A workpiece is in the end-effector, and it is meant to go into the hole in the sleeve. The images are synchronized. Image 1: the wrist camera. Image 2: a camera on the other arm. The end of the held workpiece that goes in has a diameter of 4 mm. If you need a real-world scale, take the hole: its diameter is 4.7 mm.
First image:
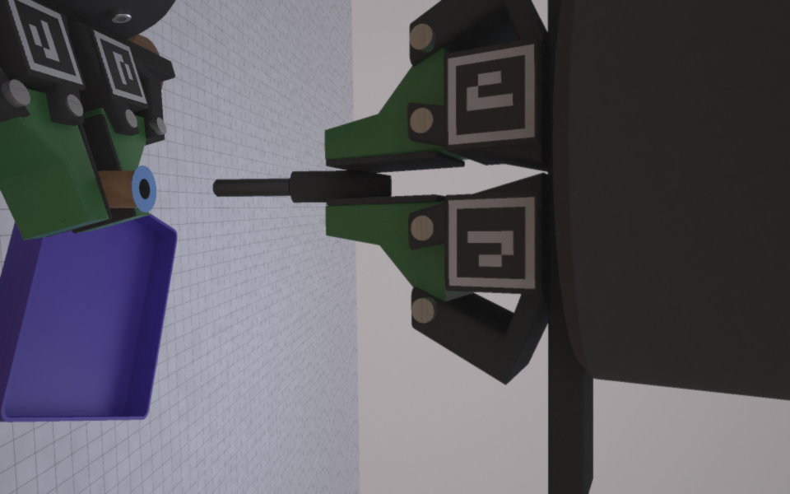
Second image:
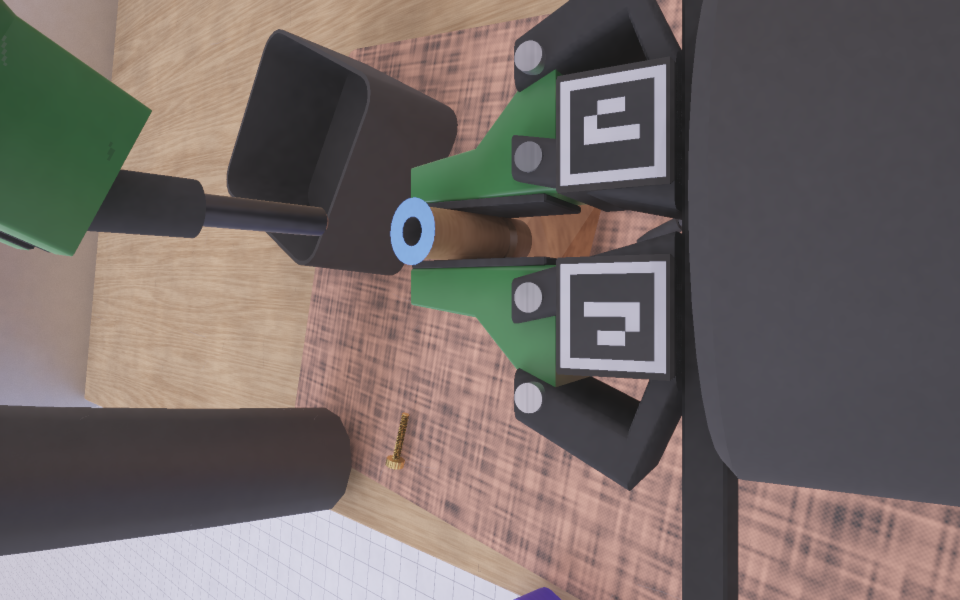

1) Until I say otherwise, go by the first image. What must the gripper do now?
It's lined up and straight, so guide it straight in.
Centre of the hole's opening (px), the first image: (144, 189)
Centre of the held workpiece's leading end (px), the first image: (215, 188)
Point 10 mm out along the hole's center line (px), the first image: (187, 188)
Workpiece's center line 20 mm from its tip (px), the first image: (302, 186)
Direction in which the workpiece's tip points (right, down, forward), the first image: [-1.00, 0.01, 0.06]
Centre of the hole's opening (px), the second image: (412, 231)
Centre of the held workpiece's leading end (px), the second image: (322, 222)
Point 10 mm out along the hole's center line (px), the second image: (360, 226)
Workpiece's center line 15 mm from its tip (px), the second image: (217, 211)
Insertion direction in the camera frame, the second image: [0.68, 0.00, 0.73]
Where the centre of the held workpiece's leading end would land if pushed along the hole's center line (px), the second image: (412, 231)
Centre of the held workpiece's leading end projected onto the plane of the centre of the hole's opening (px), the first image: (144, 189)
